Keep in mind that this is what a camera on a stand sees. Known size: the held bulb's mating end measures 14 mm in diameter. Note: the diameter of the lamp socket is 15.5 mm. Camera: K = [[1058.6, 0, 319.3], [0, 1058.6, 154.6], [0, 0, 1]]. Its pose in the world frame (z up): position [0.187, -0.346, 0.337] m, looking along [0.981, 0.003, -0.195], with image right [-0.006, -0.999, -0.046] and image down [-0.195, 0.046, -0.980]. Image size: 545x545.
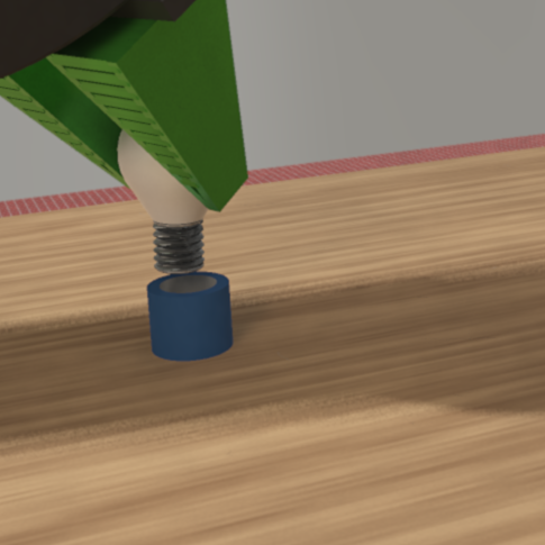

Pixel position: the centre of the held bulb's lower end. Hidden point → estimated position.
(179, 266)

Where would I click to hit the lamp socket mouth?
(188, 283)

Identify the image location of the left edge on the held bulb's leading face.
(154, 268)

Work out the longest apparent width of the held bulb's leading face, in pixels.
49 px

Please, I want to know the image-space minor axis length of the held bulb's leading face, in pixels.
15 px

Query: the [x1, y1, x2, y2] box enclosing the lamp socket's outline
[159, 275, 216, 293]

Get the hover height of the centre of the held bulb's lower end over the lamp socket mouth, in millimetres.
4 mm

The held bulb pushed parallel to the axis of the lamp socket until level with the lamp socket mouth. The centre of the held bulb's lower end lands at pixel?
(180, 280)

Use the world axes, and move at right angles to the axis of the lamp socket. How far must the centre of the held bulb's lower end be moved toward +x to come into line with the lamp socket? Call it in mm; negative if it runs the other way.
-3

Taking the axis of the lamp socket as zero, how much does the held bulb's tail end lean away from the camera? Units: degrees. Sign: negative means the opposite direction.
-1

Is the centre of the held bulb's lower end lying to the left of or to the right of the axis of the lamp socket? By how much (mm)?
left, 2 mm

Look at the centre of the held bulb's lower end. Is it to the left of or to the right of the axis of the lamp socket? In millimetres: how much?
left, 2 mm

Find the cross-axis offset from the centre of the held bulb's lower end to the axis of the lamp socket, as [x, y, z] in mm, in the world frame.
[-2.9, -2.4, 0.0]

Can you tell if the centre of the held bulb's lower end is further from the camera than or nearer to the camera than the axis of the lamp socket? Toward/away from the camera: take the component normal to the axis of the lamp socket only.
further

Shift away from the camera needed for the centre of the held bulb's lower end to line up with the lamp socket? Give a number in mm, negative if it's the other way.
-3

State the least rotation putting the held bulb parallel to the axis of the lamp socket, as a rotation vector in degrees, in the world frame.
[-3, 0, 0]

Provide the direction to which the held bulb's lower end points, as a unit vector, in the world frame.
[0.00, 0.04, -1.00]

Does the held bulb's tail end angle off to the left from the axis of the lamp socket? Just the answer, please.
no

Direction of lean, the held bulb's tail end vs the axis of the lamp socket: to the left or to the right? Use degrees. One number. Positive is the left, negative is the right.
-2
